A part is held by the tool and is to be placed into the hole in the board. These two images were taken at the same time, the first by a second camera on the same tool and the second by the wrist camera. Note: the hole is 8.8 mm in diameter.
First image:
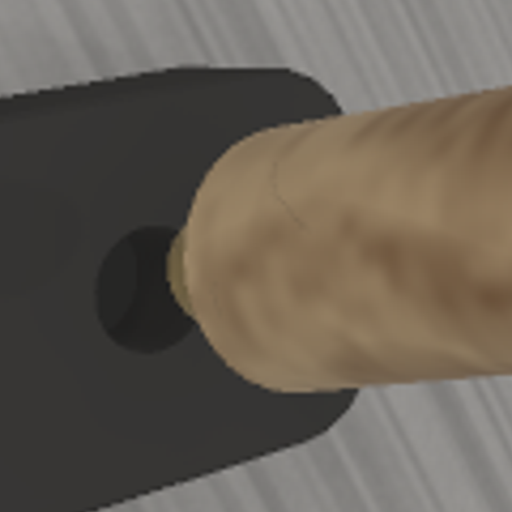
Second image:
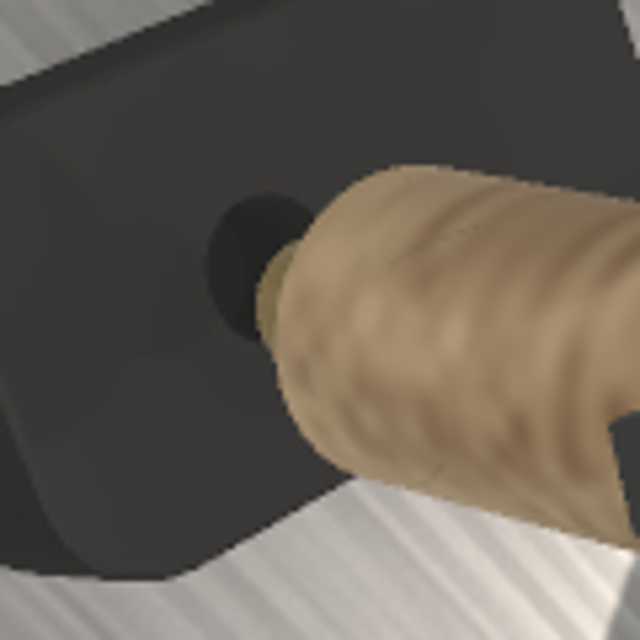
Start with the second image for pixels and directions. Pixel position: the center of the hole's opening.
[271, 269]
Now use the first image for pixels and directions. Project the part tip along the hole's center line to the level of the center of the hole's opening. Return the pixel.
[171, 263]
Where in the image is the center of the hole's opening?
[152, 289]
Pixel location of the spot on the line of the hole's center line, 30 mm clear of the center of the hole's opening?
[427, 330]
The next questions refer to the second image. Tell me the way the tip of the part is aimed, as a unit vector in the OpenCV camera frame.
[-0.73, -0.14, 0.67]
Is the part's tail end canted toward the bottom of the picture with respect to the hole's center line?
yes
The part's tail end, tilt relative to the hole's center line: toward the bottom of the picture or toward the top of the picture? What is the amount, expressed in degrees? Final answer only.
8.9° down
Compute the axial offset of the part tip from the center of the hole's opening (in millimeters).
5
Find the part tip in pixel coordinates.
[311, 302]
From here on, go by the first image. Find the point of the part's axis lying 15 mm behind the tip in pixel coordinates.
[355, 250]
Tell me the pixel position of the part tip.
[214, 268]
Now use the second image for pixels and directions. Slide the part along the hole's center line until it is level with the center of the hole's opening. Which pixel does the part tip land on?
[257, 304]
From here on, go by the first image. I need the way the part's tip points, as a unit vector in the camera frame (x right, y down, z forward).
[-0.75, 0.17, 0.64]
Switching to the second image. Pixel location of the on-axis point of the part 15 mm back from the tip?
[480, 339]
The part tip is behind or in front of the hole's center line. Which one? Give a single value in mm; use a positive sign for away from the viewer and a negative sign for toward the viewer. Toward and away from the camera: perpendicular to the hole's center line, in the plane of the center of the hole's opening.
-1
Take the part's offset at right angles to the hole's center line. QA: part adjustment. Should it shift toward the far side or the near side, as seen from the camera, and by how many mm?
Far side, 1 mm
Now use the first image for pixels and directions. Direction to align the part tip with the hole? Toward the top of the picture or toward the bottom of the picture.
down
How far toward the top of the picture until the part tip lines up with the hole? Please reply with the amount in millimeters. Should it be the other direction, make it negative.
-2
